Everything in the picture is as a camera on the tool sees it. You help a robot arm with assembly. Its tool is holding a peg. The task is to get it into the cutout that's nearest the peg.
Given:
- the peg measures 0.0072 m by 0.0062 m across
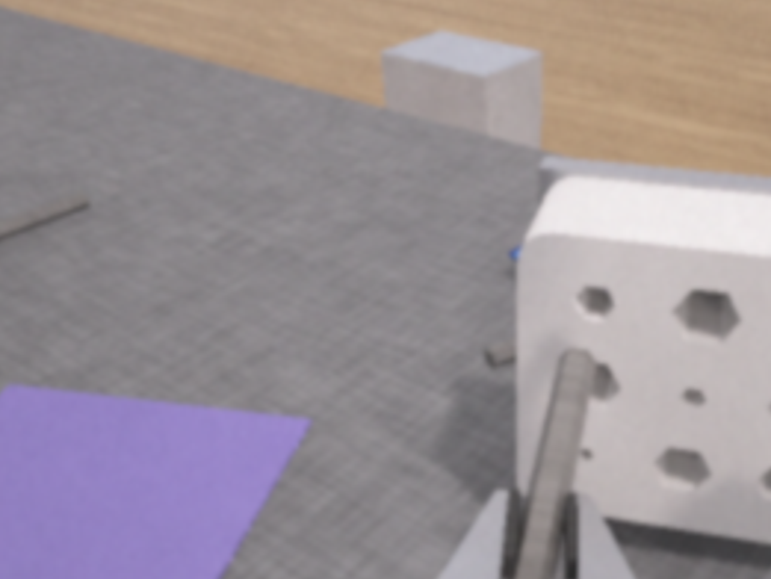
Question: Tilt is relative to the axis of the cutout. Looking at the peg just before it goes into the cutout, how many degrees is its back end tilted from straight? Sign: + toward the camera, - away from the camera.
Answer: -10°

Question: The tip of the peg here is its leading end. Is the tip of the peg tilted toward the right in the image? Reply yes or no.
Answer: no

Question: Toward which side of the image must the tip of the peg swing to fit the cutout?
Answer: Right

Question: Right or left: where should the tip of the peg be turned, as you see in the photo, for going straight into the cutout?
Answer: right
